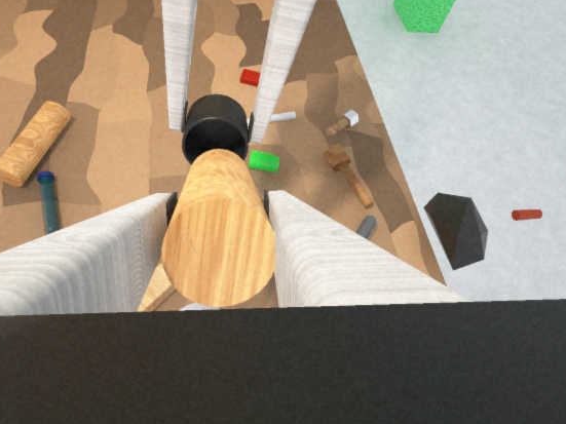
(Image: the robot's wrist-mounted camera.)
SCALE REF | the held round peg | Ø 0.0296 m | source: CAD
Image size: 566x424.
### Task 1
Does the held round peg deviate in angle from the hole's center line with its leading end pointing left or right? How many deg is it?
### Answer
left, 0.5°
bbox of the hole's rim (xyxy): [184, 120, 245, 172]
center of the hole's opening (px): (215,147)
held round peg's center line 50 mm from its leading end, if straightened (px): (214,254)
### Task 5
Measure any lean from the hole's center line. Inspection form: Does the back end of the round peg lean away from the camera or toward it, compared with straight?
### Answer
The back end leans 24.6° toward the camera.
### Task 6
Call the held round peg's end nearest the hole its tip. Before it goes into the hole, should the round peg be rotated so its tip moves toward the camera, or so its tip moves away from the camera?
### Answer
It should be rotated so its tip moves toward the camera.
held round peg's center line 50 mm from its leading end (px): (219,206)
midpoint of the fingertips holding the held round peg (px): (221,207)
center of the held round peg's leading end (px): (219,179)
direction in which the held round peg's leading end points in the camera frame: [-0.11, -0.22, 0.97]
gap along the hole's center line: 26.8 mm
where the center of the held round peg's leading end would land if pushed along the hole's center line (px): (220,150)
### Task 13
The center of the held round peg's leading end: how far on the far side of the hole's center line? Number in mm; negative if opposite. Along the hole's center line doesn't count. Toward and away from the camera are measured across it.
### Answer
1.3
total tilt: 24.6°
